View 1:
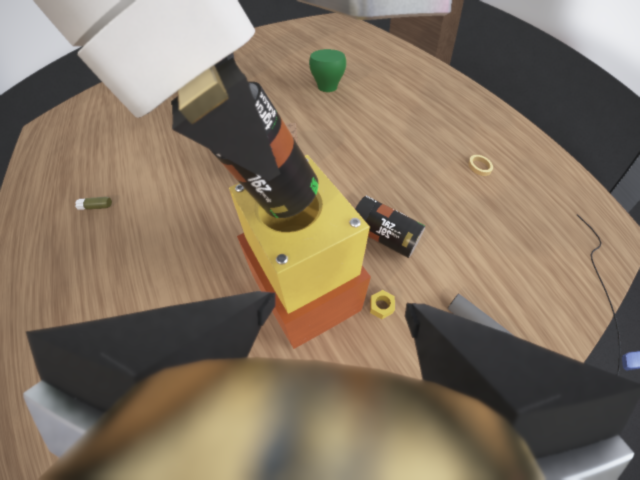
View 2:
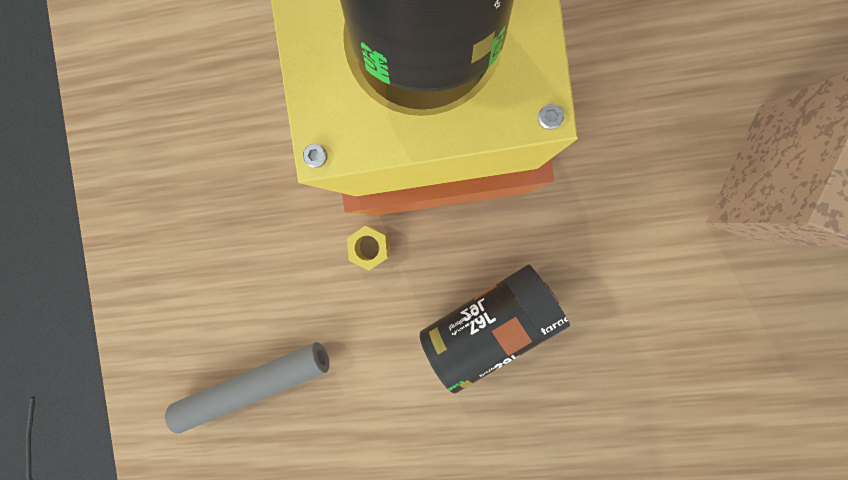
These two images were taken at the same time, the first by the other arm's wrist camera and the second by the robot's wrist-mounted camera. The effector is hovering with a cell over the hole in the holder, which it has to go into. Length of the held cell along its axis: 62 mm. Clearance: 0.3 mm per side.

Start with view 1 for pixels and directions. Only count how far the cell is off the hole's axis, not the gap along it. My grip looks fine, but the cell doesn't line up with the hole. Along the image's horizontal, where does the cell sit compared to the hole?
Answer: To the right of it.
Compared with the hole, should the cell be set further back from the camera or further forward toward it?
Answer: Further forward
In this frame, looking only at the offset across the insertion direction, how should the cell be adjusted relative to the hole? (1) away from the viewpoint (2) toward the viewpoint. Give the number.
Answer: 2
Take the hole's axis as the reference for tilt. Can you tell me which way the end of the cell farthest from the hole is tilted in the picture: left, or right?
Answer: Left
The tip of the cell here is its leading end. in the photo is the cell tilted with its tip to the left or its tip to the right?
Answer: right
